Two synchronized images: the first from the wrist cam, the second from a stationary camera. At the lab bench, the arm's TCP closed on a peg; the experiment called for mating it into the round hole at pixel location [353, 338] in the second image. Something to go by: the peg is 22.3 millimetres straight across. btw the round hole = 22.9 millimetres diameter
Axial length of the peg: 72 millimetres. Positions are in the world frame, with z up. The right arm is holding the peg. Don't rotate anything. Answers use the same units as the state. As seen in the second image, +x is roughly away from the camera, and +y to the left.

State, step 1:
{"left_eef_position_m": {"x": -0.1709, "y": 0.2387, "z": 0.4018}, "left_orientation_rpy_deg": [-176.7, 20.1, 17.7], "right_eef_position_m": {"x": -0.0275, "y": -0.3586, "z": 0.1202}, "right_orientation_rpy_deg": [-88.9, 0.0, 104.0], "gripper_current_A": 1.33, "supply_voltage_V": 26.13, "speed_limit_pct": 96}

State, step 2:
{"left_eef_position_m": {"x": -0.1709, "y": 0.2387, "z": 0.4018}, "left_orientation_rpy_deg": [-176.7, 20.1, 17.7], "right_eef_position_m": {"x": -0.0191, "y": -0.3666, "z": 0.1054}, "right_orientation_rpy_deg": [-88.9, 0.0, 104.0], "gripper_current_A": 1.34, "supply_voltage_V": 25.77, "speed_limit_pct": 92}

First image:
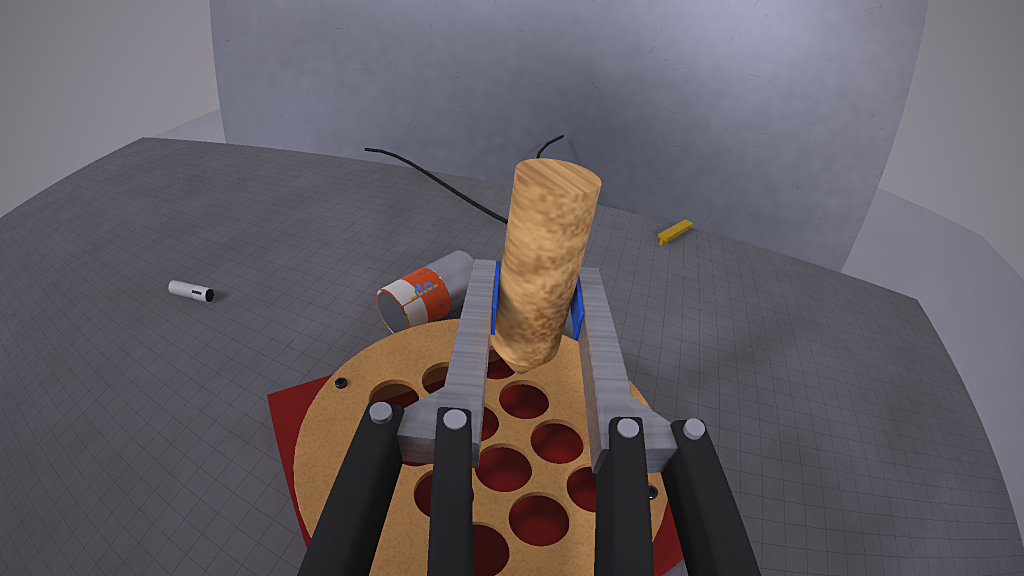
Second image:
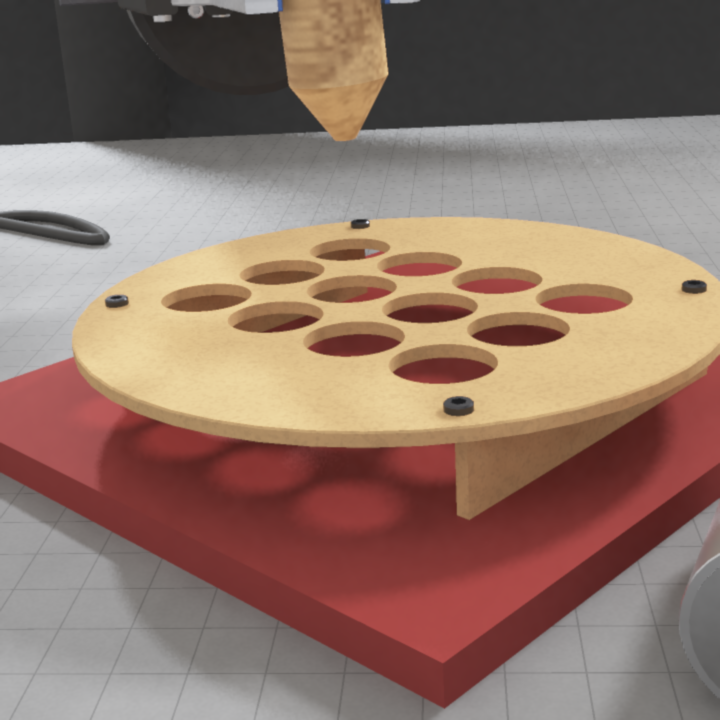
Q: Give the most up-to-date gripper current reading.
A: 1.34 A
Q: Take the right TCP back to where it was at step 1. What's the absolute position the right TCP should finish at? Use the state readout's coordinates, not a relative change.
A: {"x": -0.0275, "y": -0.3586, "z": 0.1202}
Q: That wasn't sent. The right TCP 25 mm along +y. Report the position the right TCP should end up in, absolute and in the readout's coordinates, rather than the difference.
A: {"x": -0.0191, "y": -0.3416, "z": 0.1054}
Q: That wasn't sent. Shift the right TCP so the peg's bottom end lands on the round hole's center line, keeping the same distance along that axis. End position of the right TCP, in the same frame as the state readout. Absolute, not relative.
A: {"x": -0.0400, "y": -0.3665, "z": 0.1054}
